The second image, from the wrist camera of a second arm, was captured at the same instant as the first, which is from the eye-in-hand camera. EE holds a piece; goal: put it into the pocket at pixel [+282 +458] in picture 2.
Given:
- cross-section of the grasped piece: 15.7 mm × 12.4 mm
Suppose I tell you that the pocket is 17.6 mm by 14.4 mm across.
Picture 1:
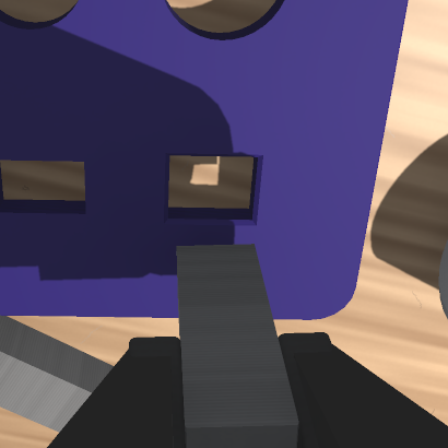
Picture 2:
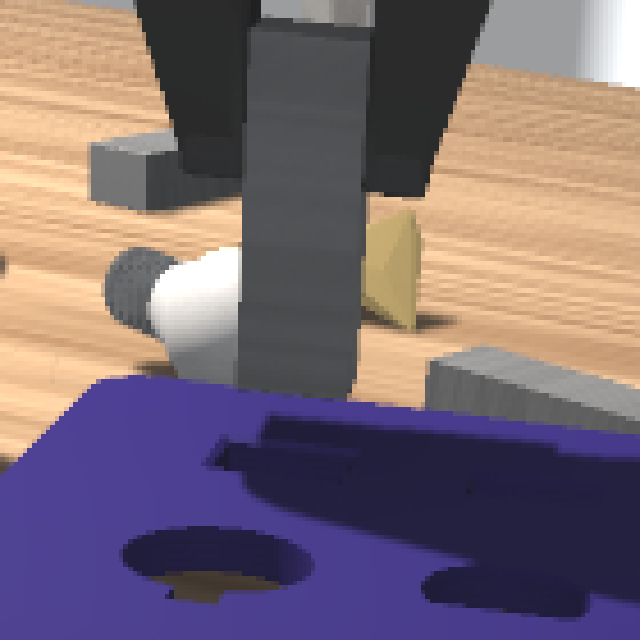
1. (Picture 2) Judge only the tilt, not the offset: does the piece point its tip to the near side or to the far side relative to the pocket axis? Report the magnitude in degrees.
0.0 degrees
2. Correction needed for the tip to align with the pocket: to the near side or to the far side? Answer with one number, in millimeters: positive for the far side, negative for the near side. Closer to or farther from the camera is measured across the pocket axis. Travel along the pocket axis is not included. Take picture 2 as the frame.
-15.2
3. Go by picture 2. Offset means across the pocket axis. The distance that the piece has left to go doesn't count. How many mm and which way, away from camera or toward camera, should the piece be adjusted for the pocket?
15.2 mm toward the camera.
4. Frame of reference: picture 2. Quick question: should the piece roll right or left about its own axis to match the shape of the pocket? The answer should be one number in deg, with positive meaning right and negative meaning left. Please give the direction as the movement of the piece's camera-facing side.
-3.0
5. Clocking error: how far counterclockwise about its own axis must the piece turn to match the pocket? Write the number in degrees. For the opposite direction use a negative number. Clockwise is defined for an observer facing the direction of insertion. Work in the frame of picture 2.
-3.0
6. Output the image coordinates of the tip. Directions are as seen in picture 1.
(215, 270)
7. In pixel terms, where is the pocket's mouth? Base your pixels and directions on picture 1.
(212, 190)
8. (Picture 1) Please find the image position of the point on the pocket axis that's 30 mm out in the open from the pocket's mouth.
(225, 273)
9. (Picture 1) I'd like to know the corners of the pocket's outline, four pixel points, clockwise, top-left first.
(169, 157), (258, 159), (252, 222), (168, 220)
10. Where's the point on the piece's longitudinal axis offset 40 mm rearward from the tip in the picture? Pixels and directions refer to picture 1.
(235, 419)
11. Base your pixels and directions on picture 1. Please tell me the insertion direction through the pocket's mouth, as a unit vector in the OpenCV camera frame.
[0.00, -0.44, 0.90]
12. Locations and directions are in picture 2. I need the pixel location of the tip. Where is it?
(297, 384)
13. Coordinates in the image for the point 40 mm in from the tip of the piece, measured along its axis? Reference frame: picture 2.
(312, 84)
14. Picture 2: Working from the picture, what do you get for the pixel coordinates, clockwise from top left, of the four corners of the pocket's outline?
(229, 435), (354, 451), (337, 481), (207, 465)
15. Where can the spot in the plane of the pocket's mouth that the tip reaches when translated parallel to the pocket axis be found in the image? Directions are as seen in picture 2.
(294, 426)
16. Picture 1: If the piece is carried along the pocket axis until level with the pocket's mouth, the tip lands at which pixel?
(213, 254)
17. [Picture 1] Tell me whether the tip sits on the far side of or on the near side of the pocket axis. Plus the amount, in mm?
Far side, 15.1 mm
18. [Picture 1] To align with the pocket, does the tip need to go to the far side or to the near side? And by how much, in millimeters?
Near side, 15.1 mm
